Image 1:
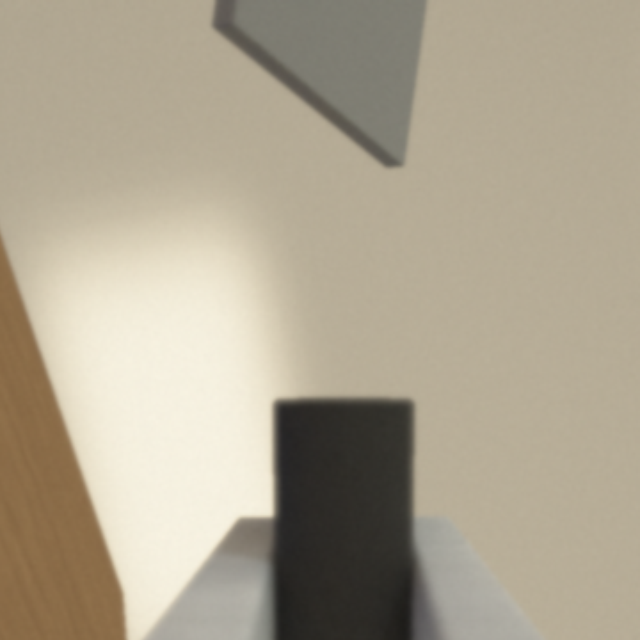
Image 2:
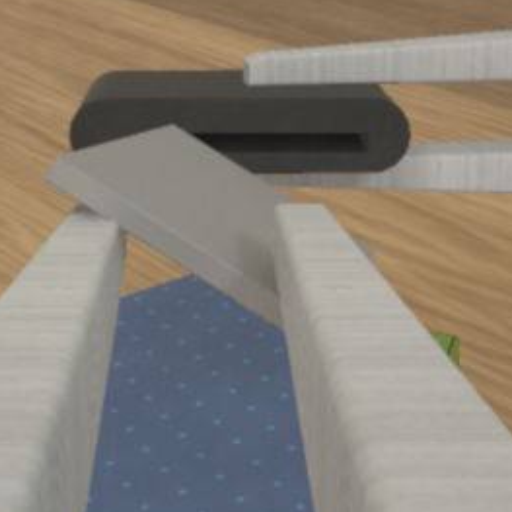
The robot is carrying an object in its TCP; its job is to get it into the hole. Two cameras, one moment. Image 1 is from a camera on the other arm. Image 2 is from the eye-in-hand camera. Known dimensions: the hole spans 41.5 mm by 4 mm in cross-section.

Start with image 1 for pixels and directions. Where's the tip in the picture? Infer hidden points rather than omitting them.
(319, 106)
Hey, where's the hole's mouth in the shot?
(333, 401)
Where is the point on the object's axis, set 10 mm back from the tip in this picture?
(330, 27)
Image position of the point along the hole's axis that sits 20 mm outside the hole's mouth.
(333, 238)
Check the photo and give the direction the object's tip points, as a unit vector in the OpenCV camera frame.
[-0.14, 0.99, -0.04]
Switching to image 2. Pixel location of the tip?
(268, 194)
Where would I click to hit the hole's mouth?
(265, 142)
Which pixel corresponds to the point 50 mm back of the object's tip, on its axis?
(236, 231)
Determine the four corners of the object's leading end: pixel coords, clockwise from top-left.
(173, 124), (374, 250), (364, 264), (164, 139)
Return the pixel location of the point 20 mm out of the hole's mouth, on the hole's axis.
(270, 164)
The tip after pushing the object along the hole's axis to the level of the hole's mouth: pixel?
(258, 151)
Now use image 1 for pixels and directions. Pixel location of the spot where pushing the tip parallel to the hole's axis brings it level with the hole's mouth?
(319, 401)
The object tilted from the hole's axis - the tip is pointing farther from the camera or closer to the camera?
Closer
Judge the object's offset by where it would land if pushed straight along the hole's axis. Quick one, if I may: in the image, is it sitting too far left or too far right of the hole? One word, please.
left
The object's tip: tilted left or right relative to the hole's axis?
Left
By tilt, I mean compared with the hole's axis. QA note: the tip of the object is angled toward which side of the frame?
Left
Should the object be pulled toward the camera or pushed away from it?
pulled
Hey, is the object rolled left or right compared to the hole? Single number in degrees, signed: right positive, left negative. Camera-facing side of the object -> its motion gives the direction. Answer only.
-31
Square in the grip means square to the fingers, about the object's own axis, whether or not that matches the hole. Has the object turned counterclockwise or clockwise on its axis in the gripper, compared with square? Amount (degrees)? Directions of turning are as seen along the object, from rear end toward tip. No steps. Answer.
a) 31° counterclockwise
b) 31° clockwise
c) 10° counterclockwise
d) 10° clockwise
b
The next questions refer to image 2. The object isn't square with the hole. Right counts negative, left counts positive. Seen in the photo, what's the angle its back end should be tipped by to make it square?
-8°
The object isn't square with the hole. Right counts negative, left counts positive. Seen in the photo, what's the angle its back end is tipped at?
8°
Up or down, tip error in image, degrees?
Down 8°
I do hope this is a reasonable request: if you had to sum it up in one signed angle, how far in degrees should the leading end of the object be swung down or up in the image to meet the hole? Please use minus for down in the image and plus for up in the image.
+8°
